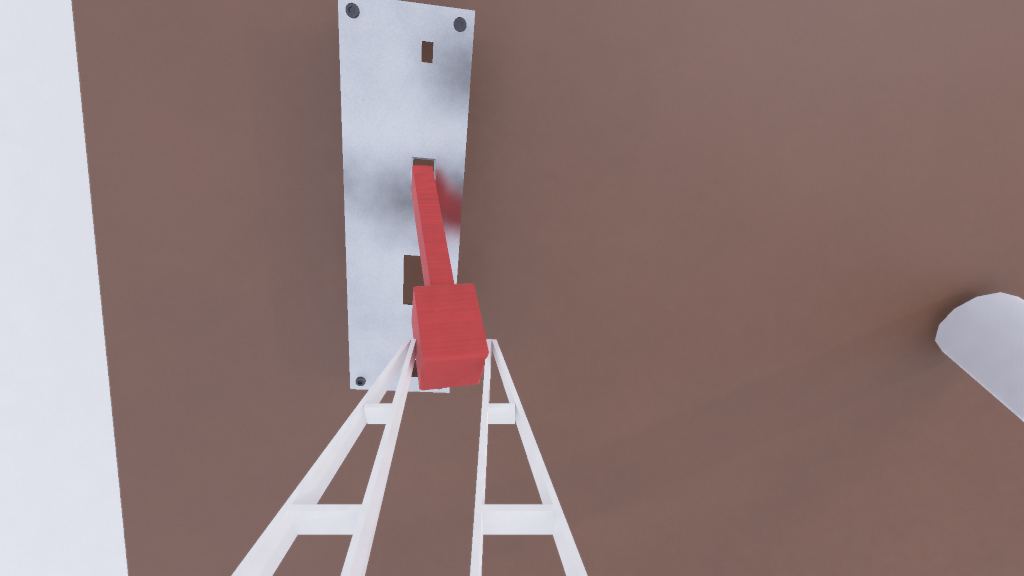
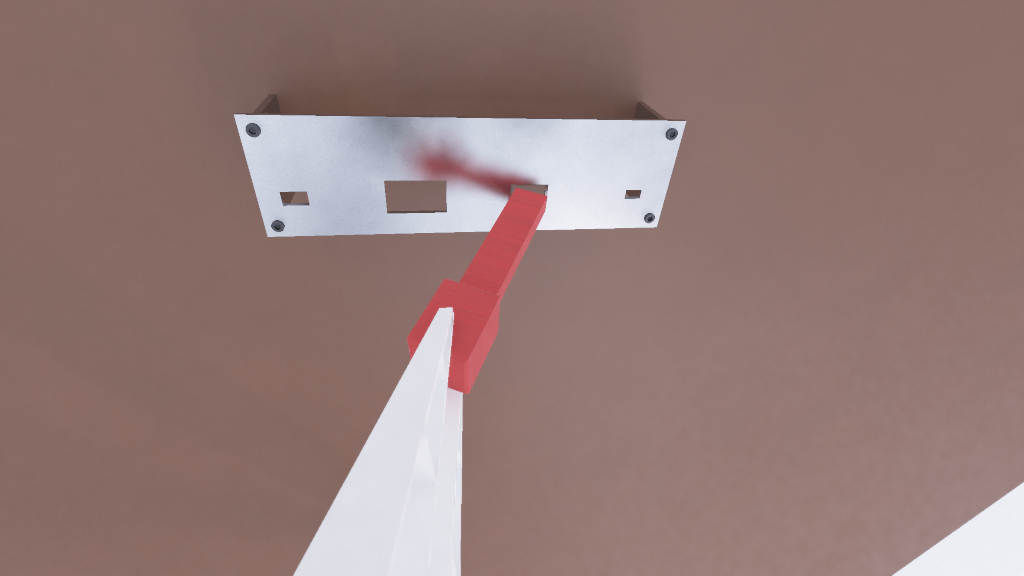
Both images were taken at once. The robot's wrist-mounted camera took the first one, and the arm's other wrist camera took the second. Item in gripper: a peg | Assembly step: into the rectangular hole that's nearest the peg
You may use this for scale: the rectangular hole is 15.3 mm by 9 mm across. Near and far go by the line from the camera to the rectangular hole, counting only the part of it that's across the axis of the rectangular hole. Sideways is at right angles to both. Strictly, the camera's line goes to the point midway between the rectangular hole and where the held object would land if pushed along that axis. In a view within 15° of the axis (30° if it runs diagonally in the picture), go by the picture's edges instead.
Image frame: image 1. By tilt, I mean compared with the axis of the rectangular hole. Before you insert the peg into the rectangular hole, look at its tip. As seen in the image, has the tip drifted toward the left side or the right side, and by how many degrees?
The left side, 8 degrees

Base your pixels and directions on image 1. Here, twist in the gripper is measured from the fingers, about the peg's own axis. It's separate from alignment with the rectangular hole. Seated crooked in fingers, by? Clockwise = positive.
+11°

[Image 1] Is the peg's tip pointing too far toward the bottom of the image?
No
